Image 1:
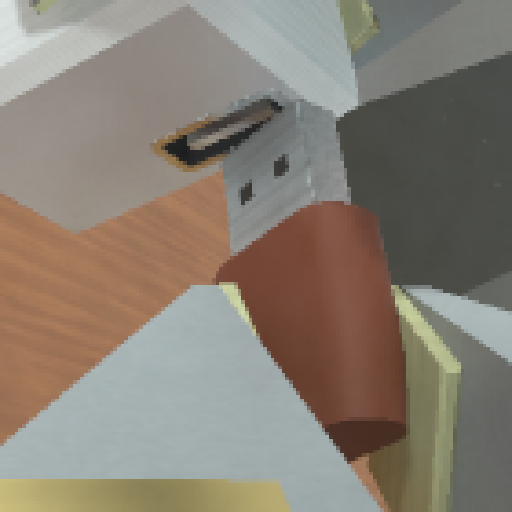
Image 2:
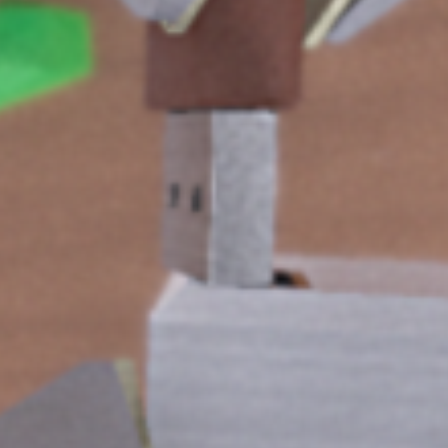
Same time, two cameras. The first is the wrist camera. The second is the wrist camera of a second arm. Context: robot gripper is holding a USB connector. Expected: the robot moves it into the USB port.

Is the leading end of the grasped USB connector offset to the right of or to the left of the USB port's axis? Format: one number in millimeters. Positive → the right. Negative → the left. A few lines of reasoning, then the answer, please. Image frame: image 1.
Tip at [275, 135], USB port at [227, 132]
Gap along the axis ≈ 0.1 mm
Pushed straight in, it lands at [275, 133]
Its miss has a component of 47.3 px to the right
Scale that way ≈ 10.6 px/mm
Offset = 47.3 / 10.6 = 4.5 mm
So: 4.5
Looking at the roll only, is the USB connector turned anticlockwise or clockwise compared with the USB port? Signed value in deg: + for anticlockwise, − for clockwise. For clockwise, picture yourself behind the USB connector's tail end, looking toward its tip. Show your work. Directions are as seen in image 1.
Across its tip, its midline runs from [256, 128] to [294, 141]
Matched to the USB port, that would run from [262, 125] to [288, 144]
So it's rolled about 20° anticlockwise
So: 20
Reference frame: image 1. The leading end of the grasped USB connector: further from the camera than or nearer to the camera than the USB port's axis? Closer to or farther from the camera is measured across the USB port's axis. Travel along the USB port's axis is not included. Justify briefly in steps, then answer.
Image 1: tip at [275, 135], USB port at [227, 132]
Image 2: tip at [213, 277], USB port at [258, 277]
Let g be the gap along the axis, d the offset away from image 1's camera, and s the offset to the right in image 1
s ≈ 4.5 mm
In image 1 it looks 0.7 mm out along the axis: 0.83 g + 0.56 d - 0.01 s = 0.7
In image 2 it looks -3.2 mm across the axis (right is positive): -0.88 d - 0.48 s = -3.2
Solving: g = 0.1 mm, d = 1.2 mm
So: Further
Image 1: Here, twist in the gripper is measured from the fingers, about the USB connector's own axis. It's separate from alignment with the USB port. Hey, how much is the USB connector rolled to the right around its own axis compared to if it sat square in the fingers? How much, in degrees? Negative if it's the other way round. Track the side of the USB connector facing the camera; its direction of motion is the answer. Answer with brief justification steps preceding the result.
Across its tip, its midline runs from [256, 128] to [294, 141]
Square in the fingers, that would run from [252, 135] to [299, 135]
So it's rolled about 28° to the right
So: 28
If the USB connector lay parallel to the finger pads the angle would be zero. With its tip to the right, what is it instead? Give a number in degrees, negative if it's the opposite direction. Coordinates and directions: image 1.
0
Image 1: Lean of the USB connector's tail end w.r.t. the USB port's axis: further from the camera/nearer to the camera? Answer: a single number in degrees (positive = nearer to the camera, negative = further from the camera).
0
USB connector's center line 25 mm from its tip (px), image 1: [313, 388]
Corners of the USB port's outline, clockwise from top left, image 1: [159, 146], [268, 95], [297, 118], [190, 167]
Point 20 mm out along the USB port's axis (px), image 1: [250, 328]
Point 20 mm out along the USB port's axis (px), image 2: [264, 8]
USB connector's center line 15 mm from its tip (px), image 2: [218, 69]
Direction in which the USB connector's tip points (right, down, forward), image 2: [-0.03, 1.00, -0.04]
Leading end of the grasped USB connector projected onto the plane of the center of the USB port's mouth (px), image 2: [213, 279]
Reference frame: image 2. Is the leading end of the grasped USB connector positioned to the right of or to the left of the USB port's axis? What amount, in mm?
Left, 3.2 mm
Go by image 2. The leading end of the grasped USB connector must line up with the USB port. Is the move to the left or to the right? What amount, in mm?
Right, 3.2 mm
